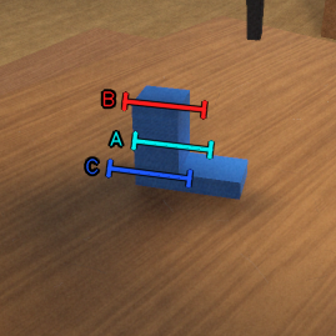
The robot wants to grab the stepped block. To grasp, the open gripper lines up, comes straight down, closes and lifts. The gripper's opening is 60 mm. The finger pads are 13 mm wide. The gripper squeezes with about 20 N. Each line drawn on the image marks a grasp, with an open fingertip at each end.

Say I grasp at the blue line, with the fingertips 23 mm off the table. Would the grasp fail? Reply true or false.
true
